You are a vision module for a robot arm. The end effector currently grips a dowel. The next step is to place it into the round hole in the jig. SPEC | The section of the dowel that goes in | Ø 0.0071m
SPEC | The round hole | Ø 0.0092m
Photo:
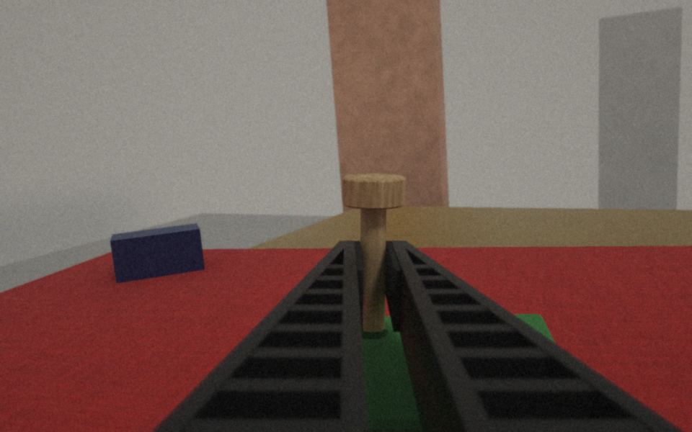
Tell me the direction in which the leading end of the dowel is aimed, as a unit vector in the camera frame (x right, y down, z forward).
[0.00, 0.98, 0.18]
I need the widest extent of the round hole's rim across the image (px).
31 px
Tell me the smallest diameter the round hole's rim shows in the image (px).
12 px
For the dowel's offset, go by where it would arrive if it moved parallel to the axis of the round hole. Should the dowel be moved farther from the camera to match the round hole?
Yes
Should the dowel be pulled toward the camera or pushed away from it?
pushed
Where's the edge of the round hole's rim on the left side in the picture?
(357, 334)
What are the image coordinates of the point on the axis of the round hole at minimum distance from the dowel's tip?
(372, 322)
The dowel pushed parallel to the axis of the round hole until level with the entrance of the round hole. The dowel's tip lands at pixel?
(373, 338)
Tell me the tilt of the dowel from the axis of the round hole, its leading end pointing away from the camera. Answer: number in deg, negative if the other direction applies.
0
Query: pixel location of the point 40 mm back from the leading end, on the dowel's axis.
(373, 188)
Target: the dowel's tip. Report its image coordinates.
(372, 327)
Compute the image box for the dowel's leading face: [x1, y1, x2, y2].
[359, 322, 384, 332]
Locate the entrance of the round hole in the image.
(372, 333)
